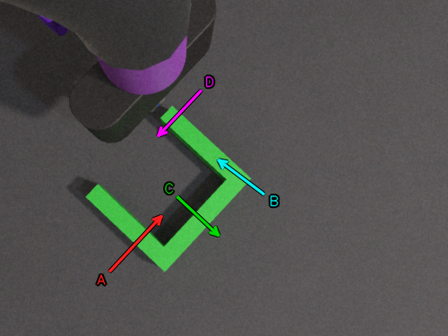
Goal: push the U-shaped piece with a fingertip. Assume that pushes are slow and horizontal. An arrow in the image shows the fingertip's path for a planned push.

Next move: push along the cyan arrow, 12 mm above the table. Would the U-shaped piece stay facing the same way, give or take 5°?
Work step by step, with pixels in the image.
The push goes from (263, 193) to (219, 160).
In the image, it goes mostly left.
The center of mass is at (178, 197).
The push's line passes above the center of mass.
Pushing left, above the center of mass, turns it counterclockwise.
Answer: No
